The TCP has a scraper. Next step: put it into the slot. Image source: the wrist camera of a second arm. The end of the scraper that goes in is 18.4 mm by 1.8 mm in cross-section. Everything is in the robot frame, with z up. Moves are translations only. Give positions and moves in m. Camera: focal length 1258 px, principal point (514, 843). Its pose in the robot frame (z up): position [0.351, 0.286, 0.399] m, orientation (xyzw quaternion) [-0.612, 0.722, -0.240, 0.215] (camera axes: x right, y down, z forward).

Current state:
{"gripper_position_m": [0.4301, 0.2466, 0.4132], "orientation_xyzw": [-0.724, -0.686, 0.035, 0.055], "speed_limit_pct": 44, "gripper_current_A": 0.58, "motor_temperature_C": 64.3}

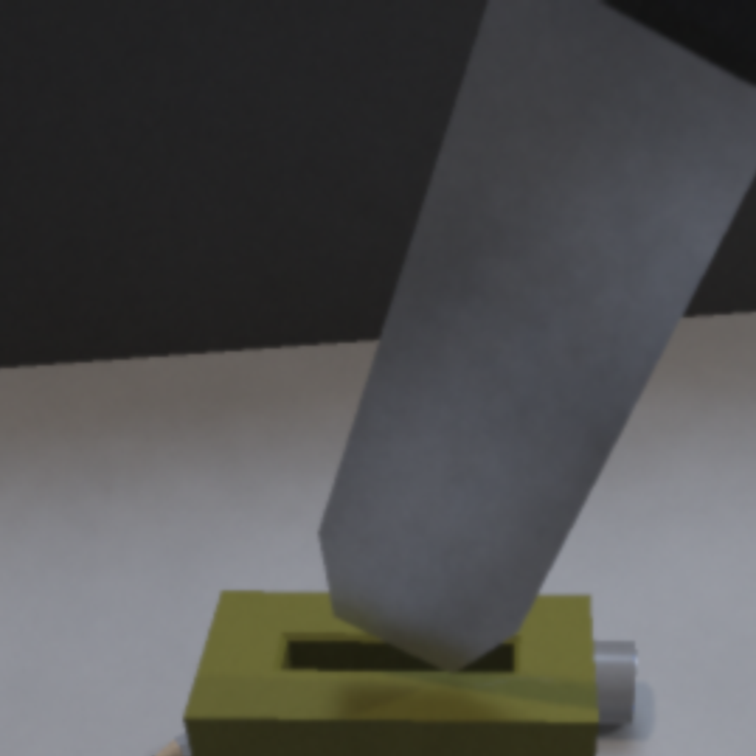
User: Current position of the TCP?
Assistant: [0.4301, 0.2466, 0.4132]
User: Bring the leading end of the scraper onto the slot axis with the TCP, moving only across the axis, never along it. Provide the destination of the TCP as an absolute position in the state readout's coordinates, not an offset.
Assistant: [0.4335, 0.2462, 0.4128]
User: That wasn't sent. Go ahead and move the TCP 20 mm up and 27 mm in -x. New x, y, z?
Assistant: [0.4031, 0.2466, 0.4332]
